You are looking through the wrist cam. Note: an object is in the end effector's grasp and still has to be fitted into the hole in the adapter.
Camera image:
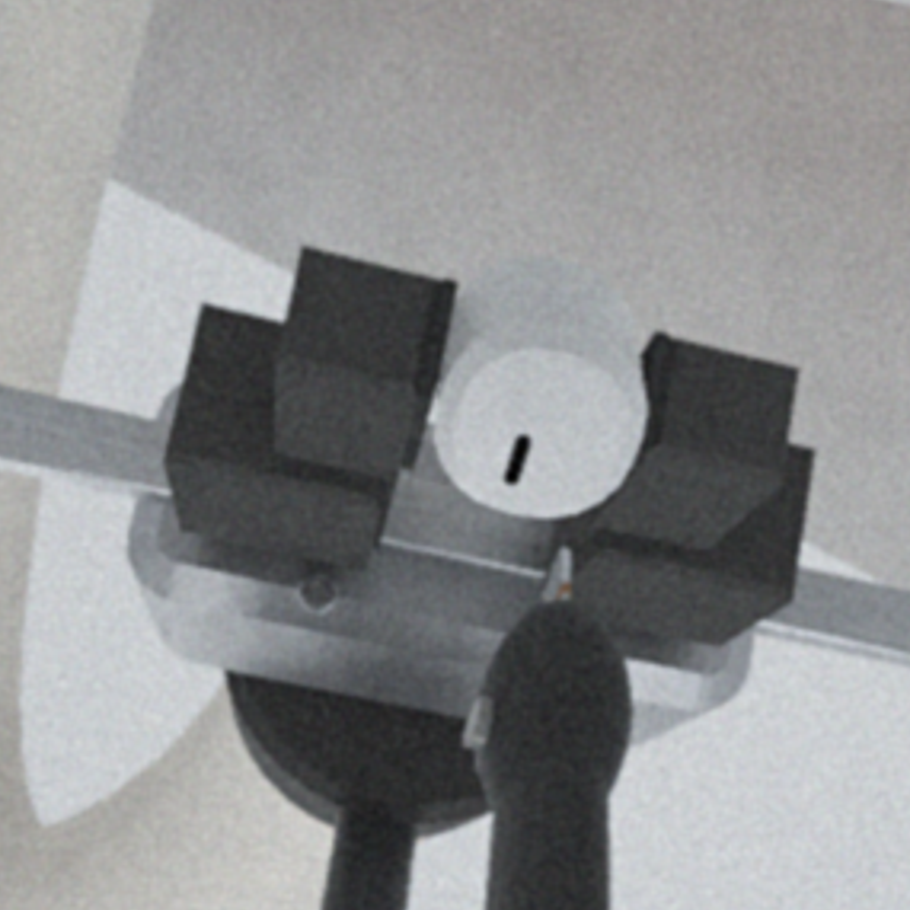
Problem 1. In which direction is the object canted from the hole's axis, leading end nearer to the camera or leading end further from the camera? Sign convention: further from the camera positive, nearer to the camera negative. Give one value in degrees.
+1
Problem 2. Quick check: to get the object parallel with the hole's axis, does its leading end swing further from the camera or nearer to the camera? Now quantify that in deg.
Nearer, 1°
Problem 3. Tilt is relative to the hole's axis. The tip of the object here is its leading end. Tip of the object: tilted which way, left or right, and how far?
2° to the right
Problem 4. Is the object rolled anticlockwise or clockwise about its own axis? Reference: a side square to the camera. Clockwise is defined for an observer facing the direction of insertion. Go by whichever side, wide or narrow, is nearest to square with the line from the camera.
Clockwise
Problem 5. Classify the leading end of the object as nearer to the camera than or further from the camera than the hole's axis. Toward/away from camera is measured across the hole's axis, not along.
Further
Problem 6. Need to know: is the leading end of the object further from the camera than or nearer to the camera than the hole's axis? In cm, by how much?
Further, 0.08 cm
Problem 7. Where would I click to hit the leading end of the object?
(558, 560)
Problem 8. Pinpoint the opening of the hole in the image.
(517, 460)
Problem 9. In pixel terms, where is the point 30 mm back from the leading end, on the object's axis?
(549, 808)
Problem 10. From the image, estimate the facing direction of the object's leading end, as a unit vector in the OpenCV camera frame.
[0.02, -0.60, 0.80]
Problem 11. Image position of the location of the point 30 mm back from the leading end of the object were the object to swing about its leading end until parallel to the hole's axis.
(569, 812)
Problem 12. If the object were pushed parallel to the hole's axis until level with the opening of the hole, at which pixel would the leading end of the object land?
(554, 467)
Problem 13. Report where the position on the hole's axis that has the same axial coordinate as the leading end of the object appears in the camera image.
(517, 552)
